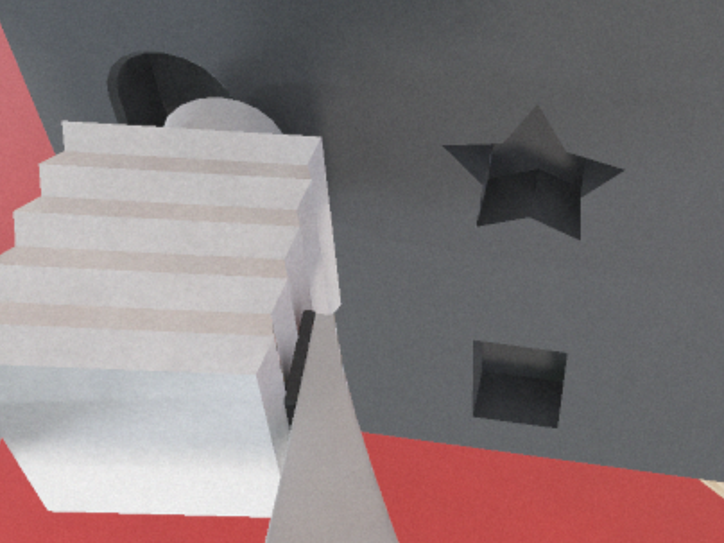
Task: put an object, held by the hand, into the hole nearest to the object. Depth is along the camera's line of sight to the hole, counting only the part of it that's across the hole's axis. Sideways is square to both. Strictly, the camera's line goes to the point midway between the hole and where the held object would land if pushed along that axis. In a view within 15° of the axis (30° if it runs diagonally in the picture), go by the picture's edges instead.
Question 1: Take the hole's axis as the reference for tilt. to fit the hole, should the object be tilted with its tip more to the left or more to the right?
right

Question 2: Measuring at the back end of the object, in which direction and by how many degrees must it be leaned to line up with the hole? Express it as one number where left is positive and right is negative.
+7°

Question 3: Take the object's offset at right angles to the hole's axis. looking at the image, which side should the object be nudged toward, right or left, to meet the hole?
left

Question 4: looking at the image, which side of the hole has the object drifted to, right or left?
right

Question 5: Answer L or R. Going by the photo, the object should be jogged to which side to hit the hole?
L
